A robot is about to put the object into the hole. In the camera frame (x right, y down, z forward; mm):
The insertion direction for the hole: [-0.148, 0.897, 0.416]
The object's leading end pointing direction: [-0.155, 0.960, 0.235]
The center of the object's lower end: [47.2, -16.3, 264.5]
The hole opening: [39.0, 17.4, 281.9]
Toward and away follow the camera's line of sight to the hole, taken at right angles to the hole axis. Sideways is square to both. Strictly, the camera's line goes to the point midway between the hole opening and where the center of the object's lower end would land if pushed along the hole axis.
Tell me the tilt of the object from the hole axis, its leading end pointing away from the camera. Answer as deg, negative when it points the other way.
-11
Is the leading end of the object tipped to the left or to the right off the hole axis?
Right
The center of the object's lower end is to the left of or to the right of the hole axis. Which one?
Right
